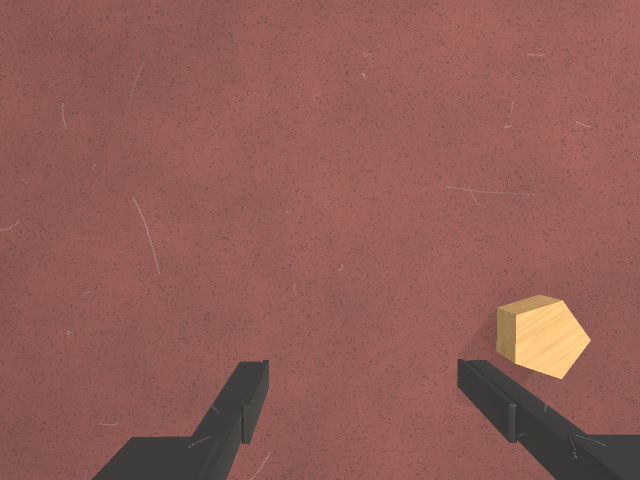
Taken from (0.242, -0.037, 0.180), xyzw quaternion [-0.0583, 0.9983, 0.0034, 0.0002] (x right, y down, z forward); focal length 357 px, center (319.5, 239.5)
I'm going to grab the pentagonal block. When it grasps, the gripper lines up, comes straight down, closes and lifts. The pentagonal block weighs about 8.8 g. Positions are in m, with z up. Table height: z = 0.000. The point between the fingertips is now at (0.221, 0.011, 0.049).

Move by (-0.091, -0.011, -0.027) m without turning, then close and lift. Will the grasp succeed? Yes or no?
No

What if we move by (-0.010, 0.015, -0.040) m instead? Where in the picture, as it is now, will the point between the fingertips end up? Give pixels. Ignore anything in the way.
(369, 374)

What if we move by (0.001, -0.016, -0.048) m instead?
(353, 304)

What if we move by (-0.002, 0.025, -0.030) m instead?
(353, 403)
